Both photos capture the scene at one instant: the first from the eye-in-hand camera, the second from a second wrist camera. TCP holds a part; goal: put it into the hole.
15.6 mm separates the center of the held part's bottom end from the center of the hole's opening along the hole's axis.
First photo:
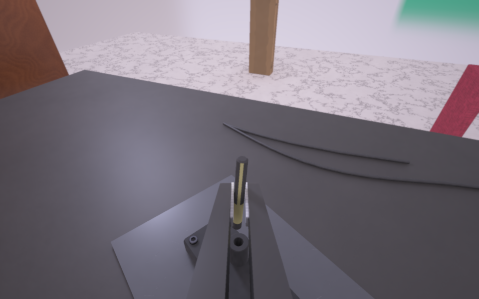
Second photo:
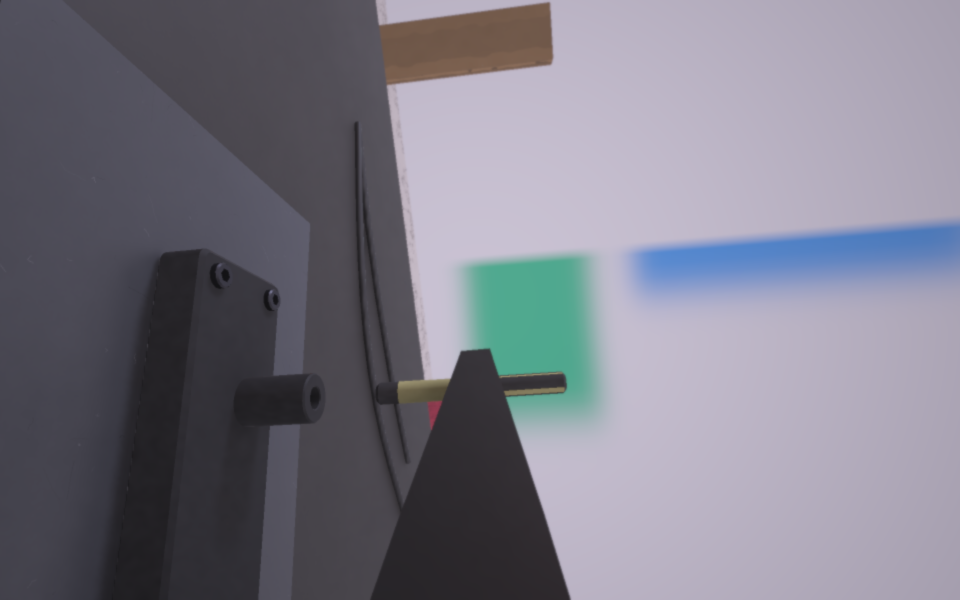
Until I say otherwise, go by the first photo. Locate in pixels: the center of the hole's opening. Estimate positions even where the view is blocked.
(238, 241)
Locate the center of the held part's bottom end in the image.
(236, 226)
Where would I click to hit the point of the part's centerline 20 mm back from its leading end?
(238, 199)
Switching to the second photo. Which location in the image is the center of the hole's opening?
(315, 397)
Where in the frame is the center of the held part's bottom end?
(377, 393)
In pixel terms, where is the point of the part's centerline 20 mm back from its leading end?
(462, 388)
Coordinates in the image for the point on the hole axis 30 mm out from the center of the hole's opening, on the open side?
(438, 390)
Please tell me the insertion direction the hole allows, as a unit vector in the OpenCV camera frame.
[-0.99, 0.08, 0.09]
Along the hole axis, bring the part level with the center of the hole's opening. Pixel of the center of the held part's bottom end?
(313, 397)
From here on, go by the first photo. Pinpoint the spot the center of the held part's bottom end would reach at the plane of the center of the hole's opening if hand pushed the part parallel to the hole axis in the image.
(236, 243)
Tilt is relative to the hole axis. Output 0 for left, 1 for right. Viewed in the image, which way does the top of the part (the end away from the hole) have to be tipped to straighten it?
0
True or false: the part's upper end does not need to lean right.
true
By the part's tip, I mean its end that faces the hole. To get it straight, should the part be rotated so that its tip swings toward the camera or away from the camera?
Away from the camera
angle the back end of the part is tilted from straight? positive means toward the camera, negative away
-4°
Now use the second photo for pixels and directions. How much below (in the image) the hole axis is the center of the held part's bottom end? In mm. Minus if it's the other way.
0
